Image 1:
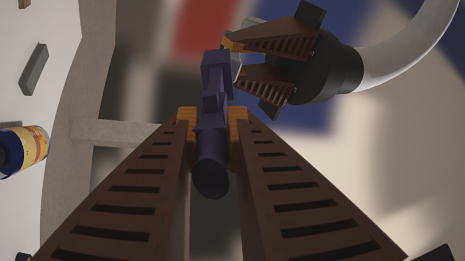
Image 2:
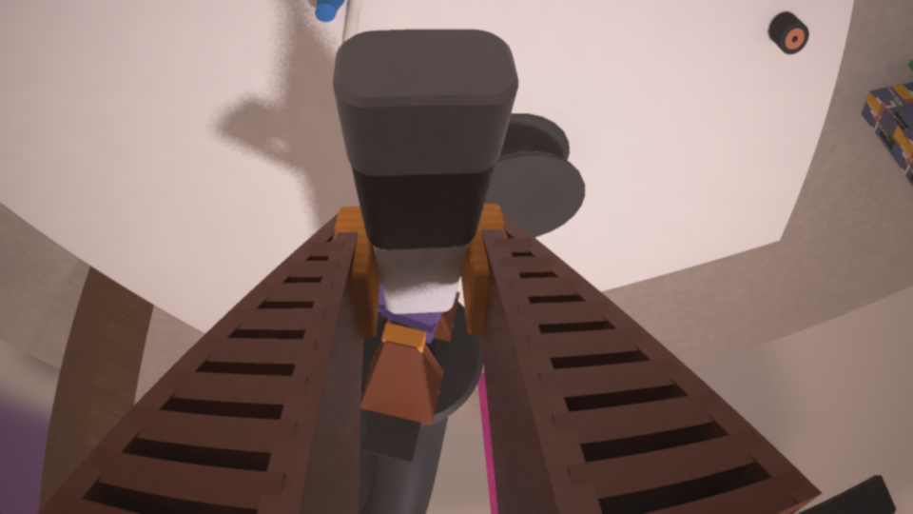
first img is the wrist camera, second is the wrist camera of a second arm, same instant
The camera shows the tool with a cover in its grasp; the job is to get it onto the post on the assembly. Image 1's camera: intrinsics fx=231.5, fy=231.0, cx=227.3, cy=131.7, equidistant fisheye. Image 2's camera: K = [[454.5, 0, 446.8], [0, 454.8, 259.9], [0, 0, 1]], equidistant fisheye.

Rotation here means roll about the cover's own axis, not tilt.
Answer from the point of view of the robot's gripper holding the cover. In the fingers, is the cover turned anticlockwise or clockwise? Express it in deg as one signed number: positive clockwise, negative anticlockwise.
-7
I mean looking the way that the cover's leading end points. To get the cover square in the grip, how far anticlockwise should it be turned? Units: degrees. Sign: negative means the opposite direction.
-7
